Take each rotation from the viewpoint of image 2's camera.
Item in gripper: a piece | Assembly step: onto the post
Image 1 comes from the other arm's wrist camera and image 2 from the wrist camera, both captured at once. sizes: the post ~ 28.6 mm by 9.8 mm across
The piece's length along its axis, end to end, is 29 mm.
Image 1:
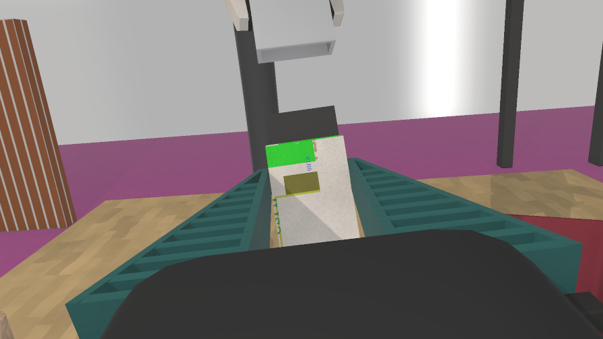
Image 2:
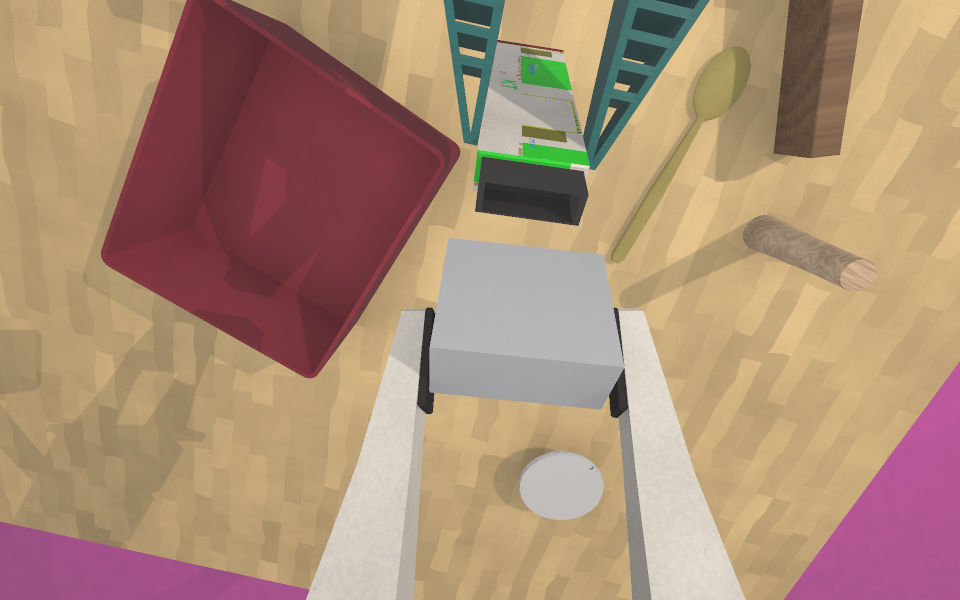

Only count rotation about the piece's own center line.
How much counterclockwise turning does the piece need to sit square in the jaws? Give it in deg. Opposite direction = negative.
9

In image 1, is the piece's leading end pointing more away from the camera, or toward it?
toward
